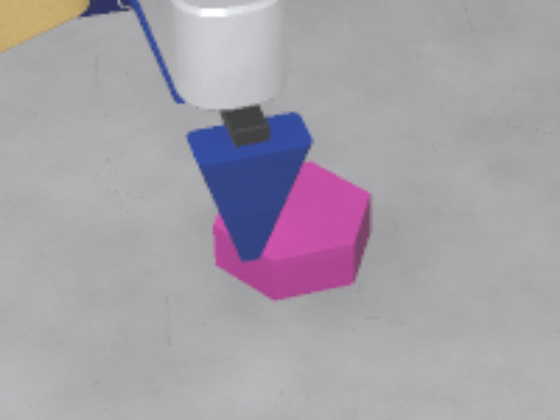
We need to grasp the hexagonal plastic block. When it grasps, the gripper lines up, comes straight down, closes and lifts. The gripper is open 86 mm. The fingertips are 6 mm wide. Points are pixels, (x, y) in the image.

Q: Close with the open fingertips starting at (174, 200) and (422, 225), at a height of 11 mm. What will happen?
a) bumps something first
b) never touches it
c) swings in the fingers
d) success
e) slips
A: d
